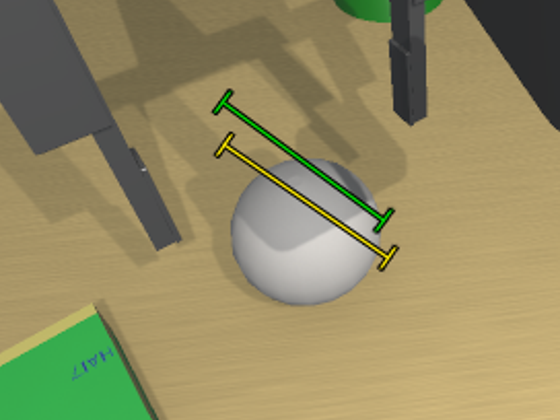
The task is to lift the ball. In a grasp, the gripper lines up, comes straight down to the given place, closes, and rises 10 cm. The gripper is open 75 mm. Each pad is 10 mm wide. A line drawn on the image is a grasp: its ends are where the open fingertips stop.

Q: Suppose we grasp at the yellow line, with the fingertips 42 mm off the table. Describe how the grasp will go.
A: It slips out of the fingers as they lift.
